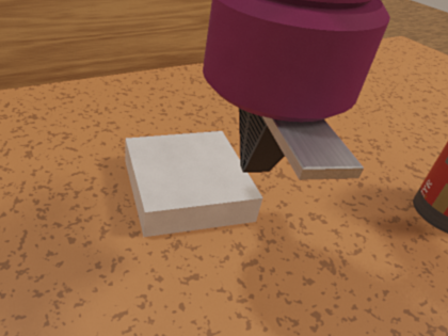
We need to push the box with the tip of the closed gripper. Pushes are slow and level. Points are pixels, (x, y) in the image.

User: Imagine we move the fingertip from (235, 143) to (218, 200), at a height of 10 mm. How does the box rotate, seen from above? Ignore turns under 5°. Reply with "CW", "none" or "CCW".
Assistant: CW
